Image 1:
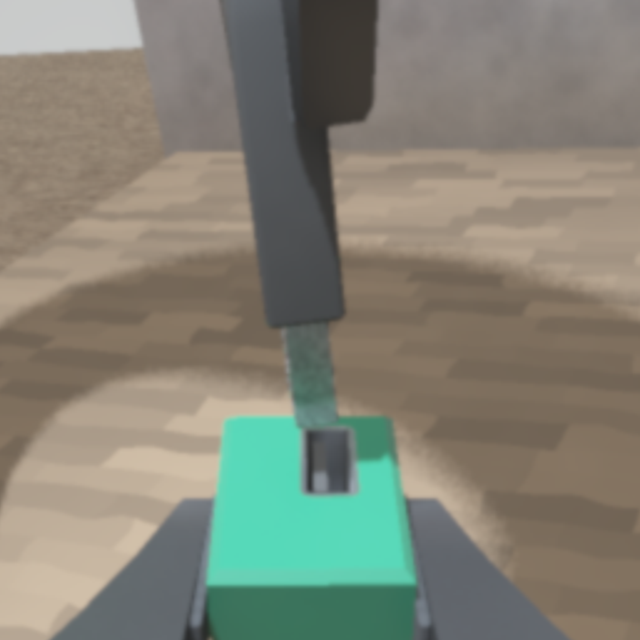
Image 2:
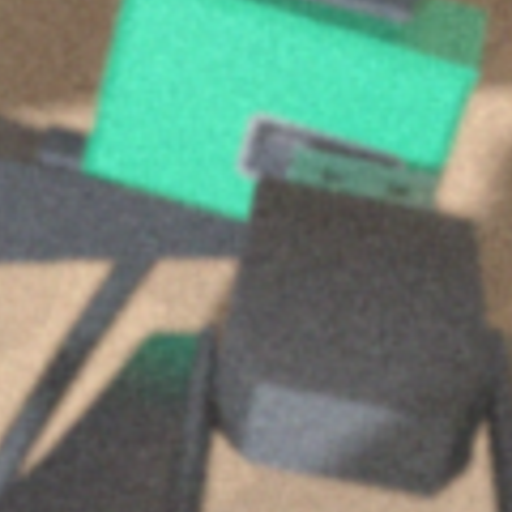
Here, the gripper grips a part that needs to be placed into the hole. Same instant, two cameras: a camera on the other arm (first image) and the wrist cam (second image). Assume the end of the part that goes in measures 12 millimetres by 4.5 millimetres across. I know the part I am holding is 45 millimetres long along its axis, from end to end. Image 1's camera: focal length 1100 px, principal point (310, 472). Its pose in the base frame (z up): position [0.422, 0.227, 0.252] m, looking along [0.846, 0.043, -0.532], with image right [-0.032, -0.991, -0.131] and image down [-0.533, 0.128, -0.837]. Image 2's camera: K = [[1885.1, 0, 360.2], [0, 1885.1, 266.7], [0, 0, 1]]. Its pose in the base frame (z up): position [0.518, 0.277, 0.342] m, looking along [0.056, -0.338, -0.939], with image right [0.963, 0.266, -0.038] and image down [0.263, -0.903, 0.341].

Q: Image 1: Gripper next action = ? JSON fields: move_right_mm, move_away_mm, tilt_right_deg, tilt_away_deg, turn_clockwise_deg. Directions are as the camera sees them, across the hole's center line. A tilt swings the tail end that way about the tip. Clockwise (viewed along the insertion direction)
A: {"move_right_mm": 1.8, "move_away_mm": -3.5, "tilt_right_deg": 6, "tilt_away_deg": -3, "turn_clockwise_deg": 4}
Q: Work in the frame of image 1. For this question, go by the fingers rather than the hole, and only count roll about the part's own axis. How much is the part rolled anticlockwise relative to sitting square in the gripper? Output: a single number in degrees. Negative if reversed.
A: -11
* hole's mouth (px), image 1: (328, 460)
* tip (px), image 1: (312, 400)
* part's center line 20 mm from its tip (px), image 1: (291, 217)
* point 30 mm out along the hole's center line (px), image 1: (332, 185)
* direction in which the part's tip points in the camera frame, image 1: [0.10, 0.86, 0.51]
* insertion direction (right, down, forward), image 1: [0.00, 0.83, 0.55]
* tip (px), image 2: (359, 186)
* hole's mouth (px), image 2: (320, 165)
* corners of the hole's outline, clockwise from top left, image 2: (257, 118), (399, 162), (382, 212), (242, 169)
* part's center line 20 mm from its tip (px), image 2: (355, 280)
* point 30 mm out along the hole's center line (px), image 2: (270, 338)
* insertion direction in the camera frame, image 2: [0.10, -0.45, 0.89]
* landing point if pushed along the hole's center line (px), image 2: (365, 160)
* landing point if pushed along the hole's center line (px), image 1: (312, 442)
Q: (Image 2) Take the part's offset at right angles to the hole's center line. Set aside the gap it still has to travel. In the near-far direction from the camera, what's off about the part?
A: It's too near the camera.
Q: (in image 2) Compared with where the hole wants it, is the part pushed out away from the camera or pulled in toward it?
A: Pulled in
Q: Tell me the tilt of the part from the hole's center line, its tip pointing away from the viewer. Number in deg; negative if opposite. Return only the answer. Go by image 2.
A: 6
